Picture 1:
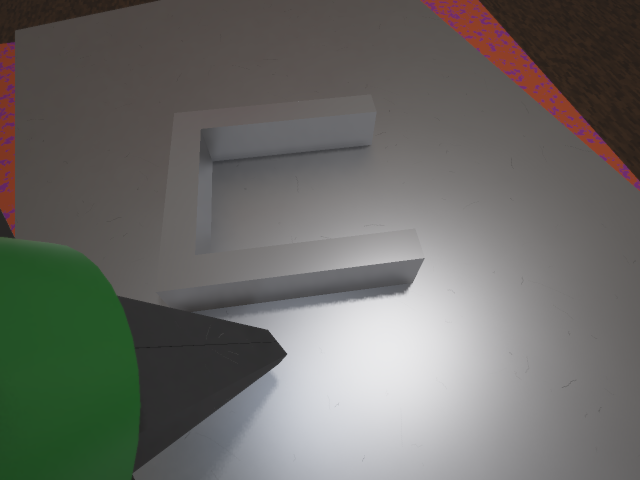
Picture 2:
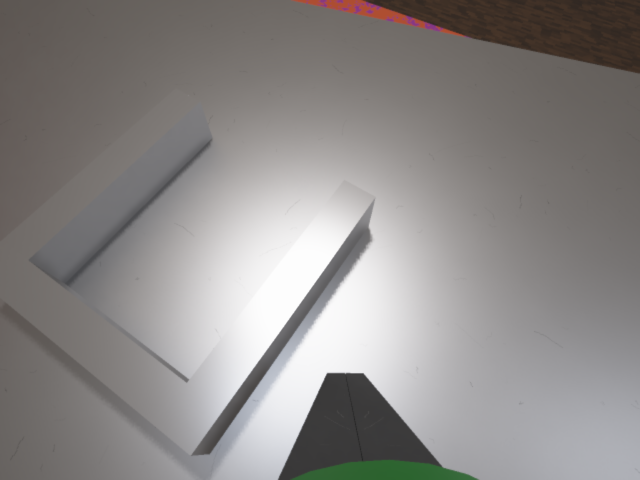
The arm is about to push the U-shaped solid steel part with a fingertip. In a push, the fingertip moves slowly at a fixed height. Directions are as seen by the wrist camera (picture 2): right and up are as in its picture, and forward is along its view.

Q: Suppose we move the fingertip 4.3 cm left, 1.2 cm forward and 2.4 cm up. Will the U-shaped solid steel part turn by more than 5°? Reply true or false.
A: false
